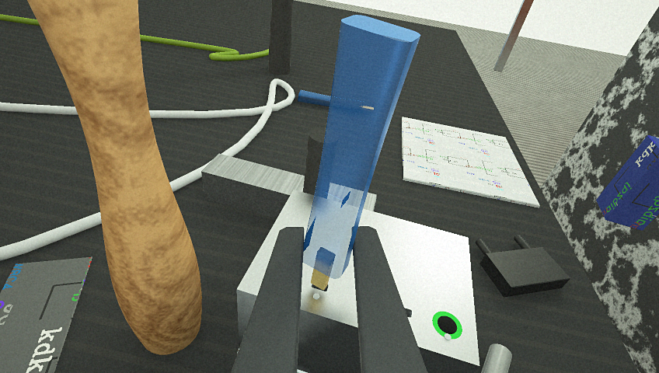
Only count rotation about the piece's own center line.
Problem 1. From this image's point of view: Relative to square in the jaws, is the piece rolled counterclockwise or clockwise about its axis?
Clockwise
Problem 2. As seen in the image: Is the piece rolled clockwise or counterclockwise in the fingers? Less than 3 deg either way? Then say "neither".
Clockwise
